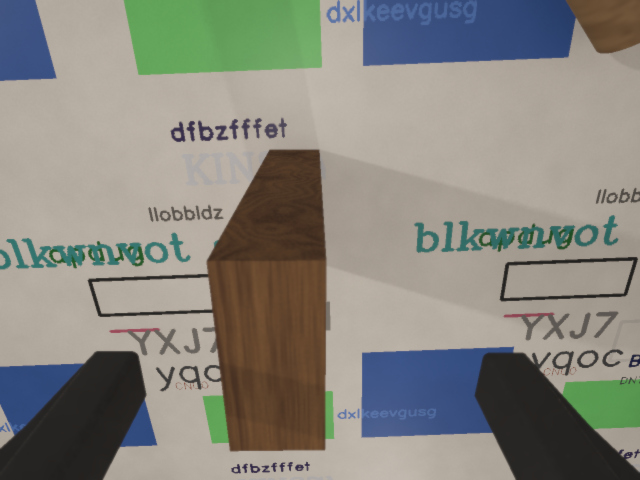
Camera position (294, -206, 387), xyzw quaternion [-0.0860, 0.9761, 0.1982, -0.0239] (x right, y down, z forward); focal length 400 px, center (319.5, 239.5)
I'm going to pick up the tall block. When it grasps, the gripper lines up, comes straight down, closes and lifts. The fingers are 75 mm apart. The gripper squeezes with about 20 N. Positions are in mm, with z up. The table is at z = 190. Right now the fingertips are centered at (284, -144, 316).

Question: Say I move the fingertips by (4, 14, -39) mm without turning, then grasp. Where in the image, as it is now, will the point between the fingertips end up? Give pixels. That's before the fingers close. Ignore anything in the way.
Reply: (294, 322)

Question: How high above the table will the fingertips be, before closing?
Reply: 87 mm

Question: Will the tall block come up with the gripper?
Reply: Yes
